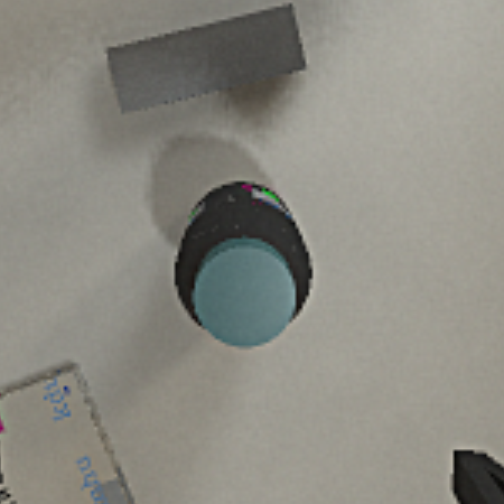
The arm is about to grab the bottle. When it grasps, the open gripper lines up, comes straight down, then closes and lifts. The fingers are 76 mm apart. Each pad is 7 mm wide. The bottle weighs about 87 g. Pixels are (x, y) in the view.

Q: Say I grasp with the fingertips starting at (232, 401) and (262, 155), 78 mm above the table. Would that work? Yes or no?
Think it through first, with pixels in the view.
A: Way in: clear.
The fingers overlap it by 24 mm from their tips.
Width at the pads: 34 mm
Once gripped, the pads press on it about 30° from head-on.
Weight: about 87 g
Center of mass: (242, 257), 1 mm horizontally from the middle of where it's gripped
The pads can hold that.
Answer: Yes
